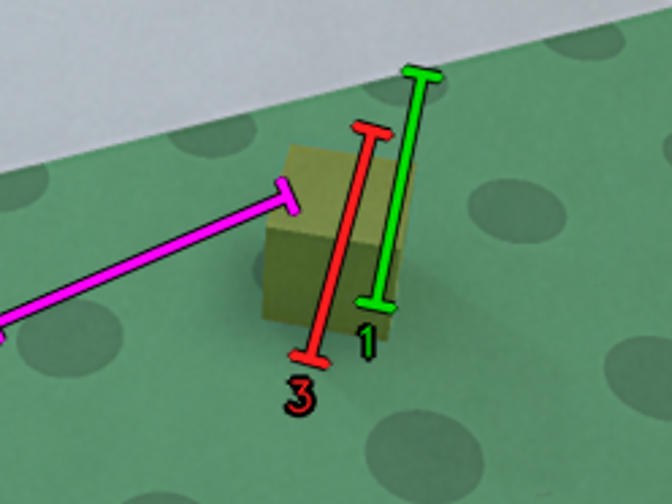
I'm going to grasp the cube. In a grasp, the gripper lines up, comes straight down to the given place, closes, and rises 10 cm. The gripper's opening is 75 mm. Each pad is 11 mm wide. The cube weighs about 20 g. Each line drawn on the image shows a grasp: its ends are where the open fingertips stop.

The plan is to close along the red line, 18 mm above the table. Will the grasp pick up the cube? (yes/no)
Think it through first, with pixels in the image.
Open fingertips: (309, 359) and (372, 130)
Way in: clear.
The fingers overlap it by 10 mm from their tips.
Width at the pads: 27 mm
Once gripped, the pads press on it head-on.
Weight: about 20 g
Center of mass: (338, 241), 1 mm horizontally from the middle of where it's gripped
The pads can hold that.
Answer: yes
